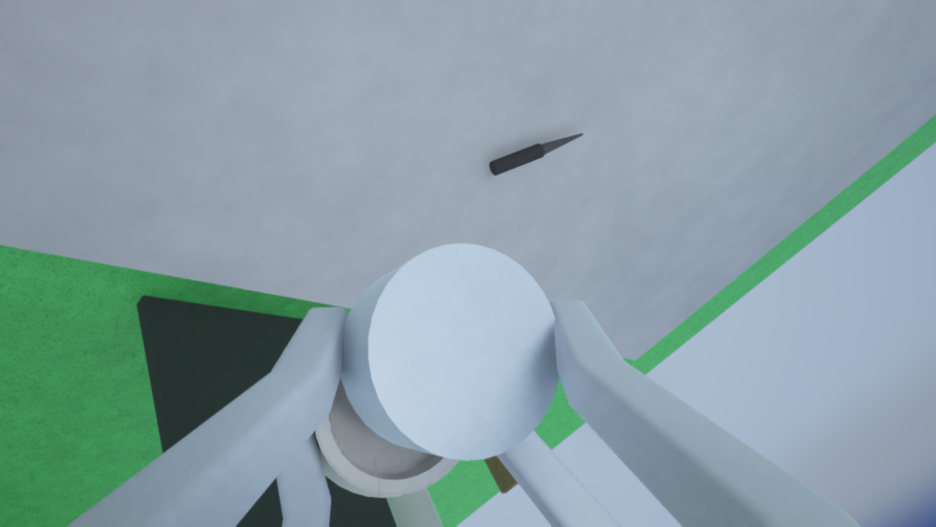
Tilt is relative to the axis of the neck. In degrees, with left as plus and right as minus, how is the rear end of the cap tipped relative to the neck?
-12.8°
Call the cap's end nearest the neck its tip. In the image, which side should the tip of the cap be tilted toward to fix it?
Right
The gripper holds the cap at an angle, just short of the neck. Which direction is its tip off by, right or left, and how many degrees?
Left, 12.8 degrees
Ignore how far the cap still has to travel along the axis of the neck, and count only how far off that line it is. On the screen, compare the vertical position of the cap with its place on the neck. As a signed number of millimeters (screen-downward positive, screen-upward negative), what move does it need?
+13 mm
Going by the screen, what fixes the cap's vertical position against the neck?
Bring it lower
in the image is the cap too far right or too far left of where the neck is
too far right
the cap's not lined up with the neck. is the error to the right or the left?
to the right
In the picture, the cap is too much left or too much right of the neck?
Too much right
